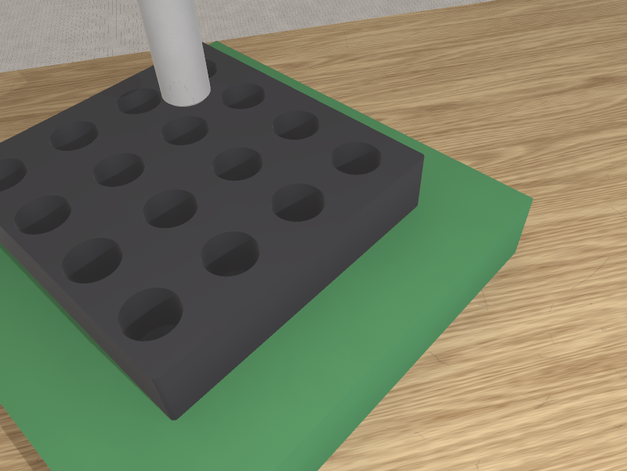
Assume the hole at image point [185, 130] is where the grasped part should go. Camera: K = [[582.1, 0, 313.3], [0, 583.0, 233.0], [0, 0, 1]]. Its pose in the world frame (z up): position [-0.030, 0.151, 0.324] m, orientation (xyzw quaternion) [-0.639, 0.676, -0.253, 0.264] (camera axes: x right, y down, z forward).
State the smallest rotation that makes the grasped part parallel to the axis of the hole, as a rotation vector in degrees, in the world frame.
[0, 0, 0]

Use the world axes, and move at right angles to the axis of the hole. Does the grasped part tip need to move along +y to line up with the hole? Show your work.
Move right ≈ -5.9 mm, along [0.24, -0.97, 0.00]
Move to the far side ≈ 29.8 mm, along [0.97, 0.24, 0.00]
y: -5.9 × -0.97 + 29.8 × 0.24 = 12.9 mm
Final answer: yes

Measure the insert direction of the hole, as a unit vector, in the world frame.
[0.00, 0.00, -1.00]

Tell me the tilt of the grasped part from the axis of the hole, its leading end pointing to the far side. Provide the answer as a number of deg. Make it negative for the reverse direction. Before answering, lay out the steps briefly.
If it were straight, the grasped part would be seen about 58° from end-on
It's seen about 58° from end-on
Its top leans 58 - 58 = 0°
Final answer: 0

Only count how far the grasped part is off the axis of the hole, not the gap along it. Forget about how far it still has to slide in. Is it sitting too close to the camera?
Yes
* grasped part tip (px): [186, 94]
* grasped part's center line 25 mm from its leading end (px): [177, 54]
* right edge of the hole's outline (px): [208, 125]
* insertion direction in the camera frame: [0.03, 0.68, 0.73]
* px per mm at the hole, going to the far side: 0.9
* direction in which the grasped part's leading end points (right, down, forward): [0.03, 0.68, 0.73]
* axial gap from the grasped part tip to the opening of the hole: 44.5 mm
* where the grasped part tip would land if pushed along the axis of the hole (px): [200, 156]
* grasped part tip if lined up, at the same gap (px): [170, 69]
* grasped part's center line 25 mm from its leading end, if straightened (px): [177, 54]
